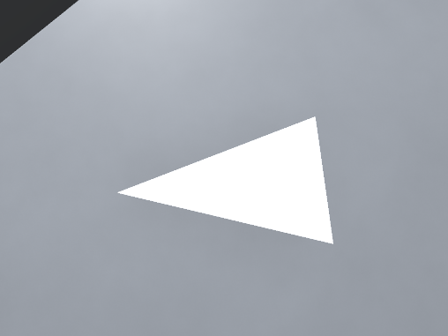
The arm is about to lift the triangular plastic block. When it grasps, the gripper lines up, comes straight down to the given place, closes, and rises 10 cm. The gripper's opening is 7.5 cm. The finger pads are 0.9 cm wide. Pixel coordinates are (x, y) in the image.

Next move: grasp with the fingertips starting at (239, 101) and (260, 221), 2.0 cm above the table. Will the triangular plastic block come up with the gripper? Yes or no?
No
